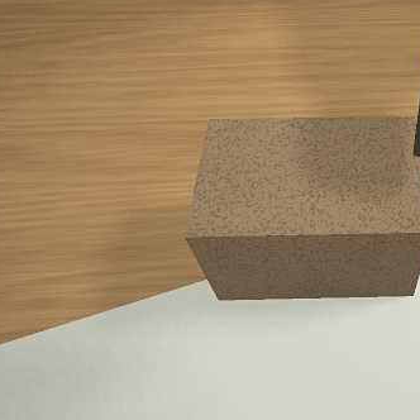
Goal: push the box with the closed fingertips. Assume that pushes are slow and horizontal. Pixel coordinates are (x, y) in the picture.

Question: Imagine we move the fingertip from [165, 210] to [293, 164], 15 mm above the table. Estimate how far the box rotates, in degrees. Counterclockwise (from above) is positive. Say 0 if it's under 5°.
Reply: -30
